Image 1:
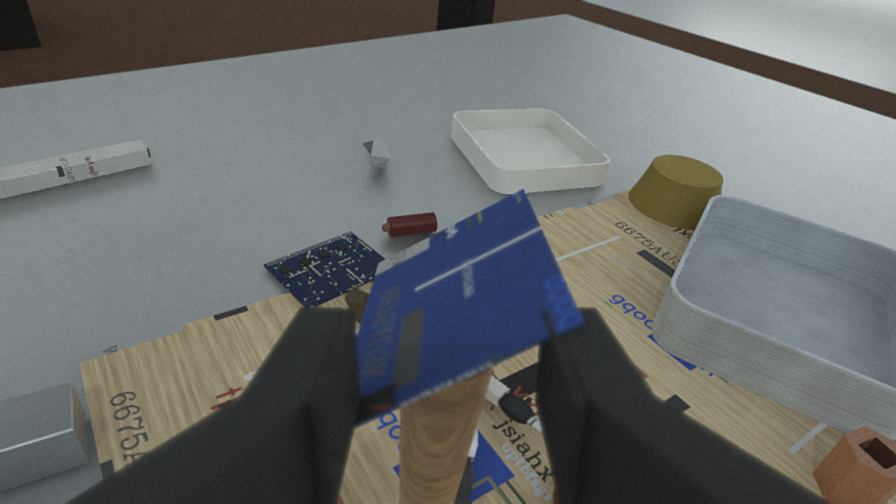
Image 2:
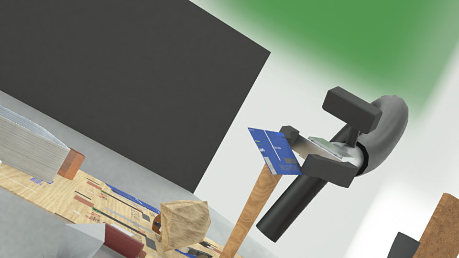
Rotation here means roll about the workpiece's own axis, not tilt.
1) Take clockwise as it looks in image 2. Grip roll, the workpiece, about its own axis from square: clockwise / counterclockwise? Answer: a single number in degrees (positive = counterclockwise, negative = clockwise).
-29
